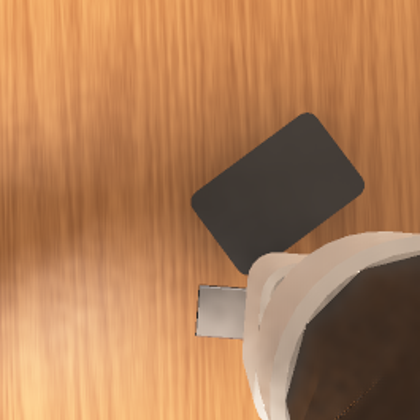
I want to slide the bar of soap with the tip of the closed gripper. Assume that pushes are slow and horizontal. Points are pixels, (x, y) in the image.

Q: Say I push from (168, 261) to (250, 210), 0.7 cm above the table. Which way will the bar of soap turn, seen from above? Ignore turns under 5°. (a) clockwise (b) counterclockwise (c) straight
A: c
